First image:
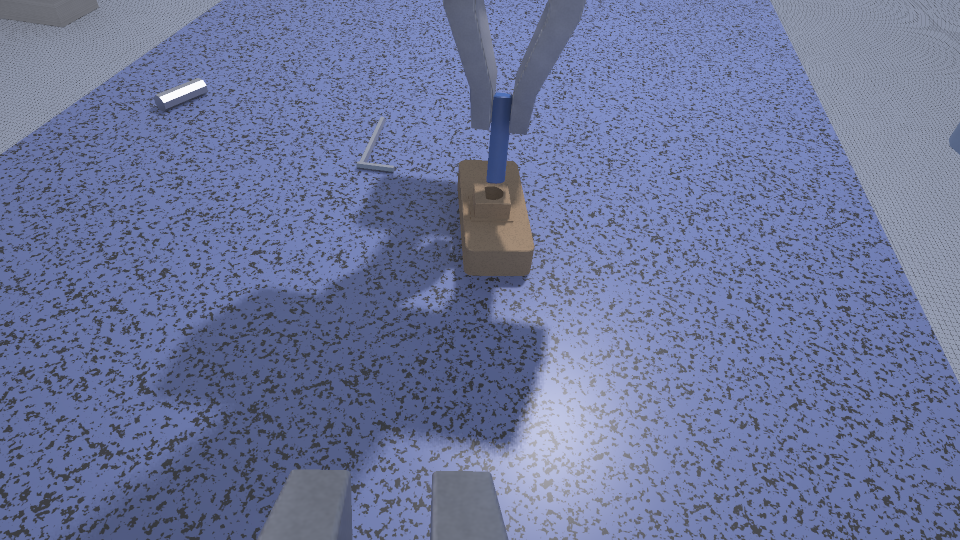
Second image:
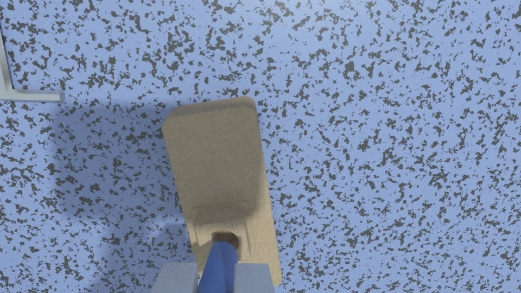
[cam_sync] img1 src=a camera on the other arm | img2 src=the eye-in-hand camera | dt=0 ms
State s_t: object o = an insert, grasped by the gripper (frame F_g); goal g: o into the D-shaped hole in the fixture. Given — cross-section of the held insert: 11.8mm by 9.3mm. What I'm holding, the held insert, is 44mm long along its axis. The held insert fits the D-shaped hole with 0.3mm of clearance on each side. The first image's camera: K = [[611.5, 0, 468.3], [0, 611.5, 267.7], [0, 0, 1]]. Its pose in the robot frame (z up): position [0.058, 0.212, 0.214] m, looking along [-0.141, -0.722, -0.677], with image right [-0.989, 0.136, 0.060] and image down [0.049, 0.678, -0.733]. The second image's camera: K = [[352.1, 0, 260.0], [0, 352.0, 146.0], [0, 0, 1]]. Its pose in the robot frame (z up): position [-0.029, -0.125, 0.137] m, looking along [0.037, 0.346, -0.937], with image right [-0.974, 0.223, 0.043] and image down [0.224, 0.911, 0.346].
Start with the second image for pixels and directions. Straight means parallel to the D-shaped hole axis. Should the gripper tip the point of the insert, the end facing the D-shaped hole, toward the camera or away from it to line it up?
Toward the camera
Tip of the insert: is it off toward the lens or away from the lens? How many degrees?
Away from the lens, 17.6°
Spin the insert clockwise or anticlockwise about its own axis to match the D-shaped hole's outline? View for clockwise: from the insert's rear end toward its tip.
anticlockwise
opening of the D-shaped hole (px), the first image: [492, 193]
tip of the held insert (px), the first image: [493, 180]
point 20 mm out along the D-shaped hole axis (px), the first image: [495, 160]
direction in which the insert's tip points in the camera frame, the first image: [-0.07, 0.90, 0.42]
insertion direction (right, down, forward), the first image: [-0.06, 0.73, 0.68]
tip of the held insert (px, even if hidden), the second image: [221, 257]
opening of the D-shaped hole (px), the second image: [222, 243]
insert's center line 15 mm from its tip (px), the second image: [217, 273]
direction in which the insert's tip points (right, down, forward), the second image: [-0.03, -0.04, 1.00]
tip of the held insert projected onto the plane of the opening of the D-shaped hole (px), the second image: [222, 243]
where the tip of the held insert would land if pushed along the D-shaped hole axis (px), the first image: [492, 193]
